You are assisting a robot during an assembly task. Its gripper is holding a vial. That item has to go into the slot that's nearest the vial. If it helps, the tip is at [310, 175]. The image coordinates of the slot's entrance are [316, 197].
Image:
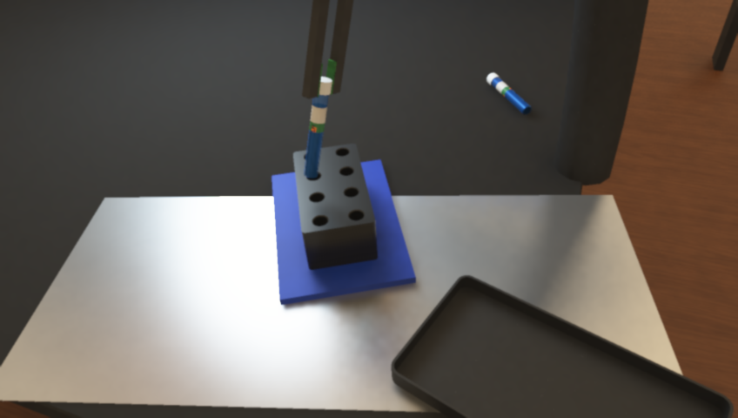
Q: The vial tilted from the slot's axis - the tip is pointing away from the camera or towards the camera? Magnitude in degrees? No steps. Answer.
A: 12° towards
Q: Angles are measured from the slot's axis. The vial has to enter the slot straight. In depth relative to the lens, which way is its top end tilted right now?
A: Away from the lens
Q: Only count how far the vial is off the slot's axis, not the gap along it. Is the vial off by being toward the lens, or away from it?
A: Away from the lens, 5 mm.
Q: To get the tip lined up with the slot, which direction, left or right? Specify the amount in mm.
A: 3 mm right
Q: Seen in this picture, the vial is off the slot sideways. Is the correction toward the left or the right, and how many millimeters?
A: Toward the right, 3 mm
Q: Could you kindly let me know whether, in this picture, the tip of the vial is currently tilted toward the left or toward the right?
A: The tip is tilted toward the left.
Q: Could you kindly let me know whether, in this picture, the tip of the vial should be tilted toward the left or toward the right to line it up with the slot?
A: The tip should be tilted toward the right.
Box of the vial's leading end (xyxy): [304, 172, 316, 178]
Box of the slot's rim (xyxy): [309, 192, 323, 201]
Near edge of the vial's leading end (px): [311, 178]
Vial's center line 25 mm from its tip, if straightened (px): [307, 156]
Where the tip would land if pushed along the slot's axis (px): [313, 194]
